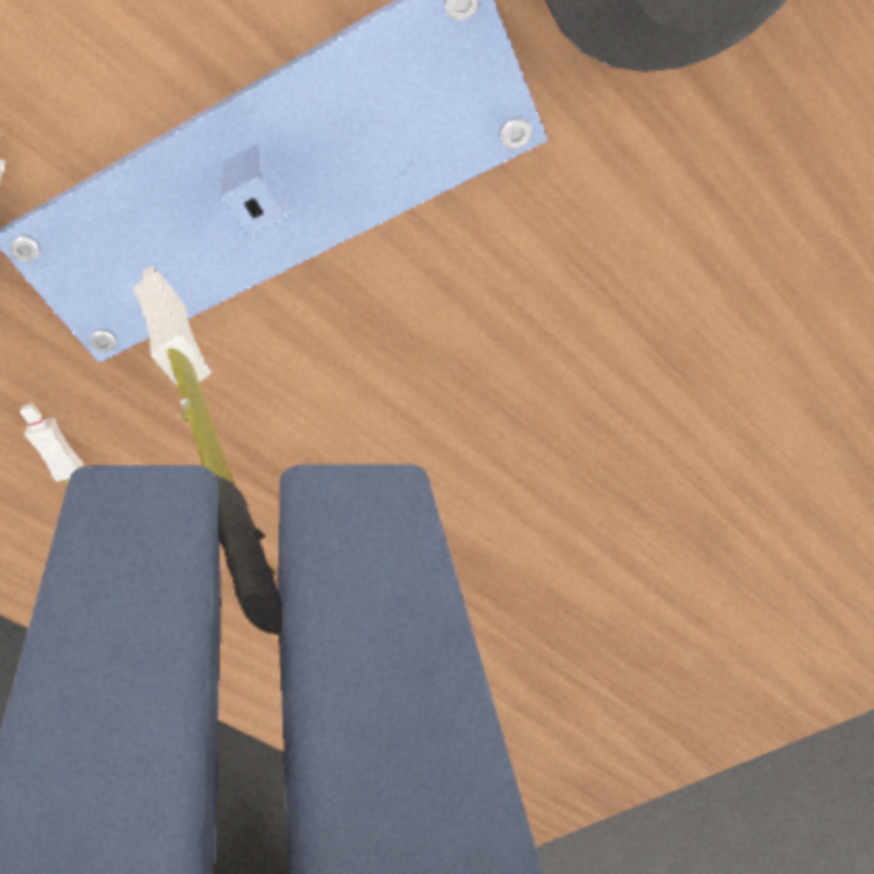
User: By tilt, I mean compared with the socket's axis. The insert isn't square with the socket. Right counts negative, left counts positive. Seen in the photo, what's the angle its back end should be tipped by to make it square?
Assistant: 14°
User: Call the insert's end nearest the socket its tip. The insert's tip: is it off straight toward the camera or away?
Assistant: Away, by 5°.
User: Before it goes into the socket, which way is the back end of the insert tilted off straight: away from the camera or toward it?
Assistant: The back end is tilted 5° toward the camera.
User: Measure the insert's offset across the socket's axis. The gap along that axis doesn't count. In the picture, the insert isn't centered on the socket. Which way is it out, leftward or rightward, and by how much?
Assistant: Leftward, 16 mm
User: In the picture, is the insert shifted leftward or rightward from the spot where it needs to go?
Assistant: It's shifted leftward.
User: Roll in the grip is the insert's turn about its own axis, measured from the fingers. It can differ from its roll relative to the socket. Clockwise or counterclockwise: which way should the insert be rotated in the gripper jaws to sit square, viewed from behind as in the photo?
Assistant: Clockwise
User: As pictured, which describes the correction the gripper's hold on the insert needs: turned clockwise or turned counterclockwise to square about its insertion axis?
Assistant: It needs to be turned clockwise.
